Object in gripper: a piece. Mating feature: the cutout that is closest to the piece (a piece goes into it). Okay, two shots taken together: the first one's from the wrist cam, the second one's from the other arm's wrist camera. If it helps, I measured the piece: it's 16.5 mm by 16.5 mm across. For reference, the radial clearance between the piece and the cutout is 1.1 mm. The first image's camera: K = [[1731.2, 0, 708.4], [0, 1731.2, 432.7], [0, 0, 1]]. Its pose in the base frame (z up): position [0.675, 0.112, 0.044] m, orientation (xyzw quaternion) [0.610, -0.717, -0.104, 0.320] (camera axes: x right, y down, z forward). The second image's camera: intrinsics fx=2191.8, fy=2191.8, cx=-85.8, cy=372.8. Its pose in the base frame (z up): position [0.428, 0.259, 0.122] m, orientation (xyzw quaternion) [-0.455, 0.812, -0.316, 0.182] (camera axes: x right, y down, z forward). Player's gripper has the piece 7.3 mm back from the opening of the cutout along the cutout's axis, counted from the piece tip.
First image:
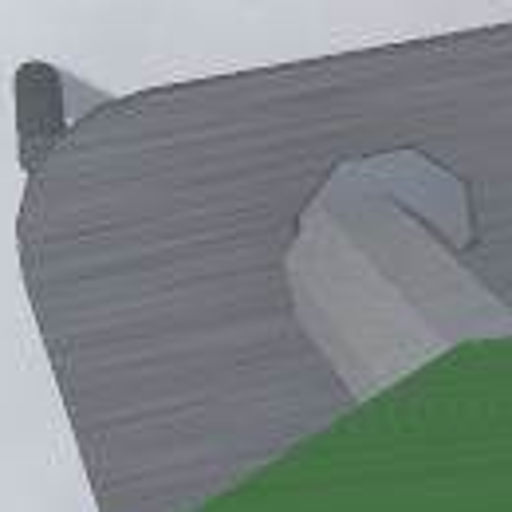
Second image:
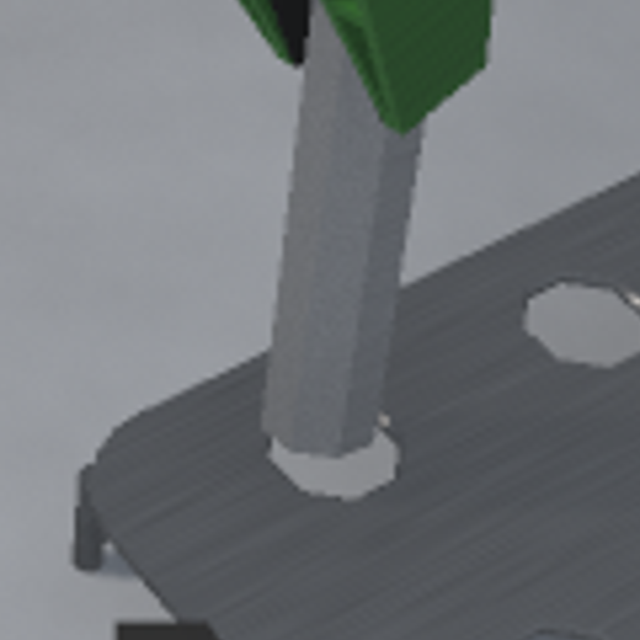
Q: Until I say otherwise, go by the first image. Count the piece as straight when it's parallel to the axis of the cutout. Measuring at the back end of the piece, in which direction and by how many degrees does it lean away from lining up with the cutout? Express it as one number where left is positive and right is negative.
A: -8.2°
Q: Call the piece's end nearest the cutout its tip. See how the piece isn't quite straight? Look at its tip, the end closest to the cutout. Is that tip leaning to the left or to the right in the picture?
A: Left
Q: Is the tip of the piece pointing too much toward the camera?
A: No
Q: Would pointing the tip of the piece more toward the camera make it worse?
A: No
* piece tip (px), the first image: [365, 269]
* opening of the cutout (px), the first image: [390, 233]
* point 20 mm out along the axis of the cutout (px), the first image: [426, 321]
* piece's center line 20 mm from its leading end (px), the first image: [418, 327]
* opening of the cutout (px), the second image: [335, 445]
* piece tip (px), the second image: [318, 422]
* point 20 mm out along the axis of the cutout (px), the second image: [353, 354]
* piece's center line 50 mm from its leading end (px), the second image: [360, 126]
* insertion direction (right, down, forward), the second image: [0.01, 0.68, 0.73]
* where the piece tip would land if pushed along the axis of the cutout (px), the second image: [312, 454]
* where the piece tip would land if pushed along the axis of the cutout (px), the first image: [353, 238]
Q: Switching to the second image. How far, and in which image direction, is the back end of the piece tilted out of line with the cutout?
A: 2.4° to the left
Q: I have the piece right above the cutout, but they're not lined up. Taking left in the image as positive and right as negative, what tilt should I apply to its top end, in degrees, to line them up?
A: -2.4°
